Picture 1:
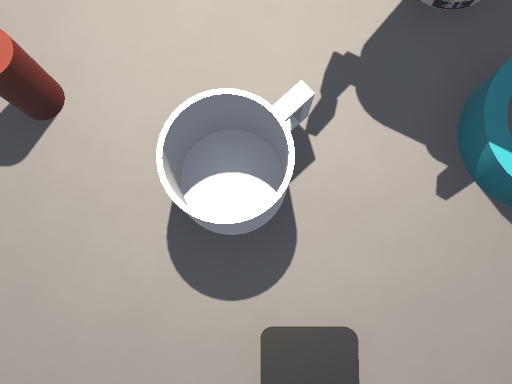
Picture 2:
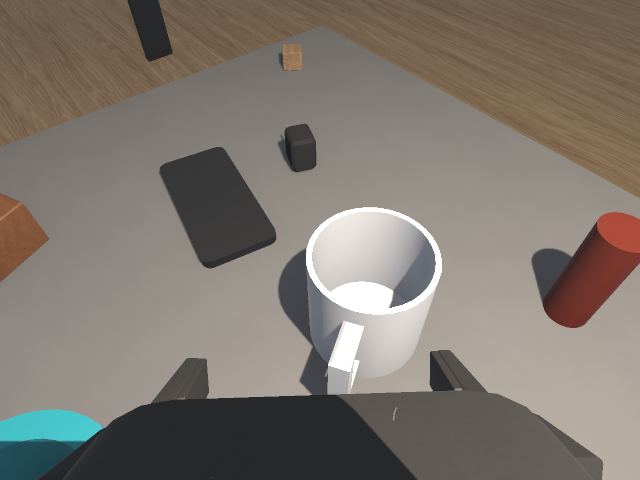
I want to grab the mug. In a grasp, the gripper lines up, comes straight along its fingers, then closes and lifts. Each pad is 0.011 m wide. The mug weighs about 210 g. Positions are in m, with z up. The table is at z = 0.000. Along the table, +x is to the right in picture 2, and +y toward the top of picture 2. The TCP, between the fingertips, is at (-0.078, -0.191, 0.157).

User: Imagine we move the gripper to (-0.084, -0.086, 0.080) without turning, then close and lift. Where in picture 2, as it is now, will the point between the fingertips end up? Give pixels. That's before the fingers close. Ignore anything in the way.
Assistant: (310, 256)

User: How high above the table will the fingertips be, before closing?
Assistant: 0.080 m

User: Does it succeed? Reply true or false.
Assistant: true
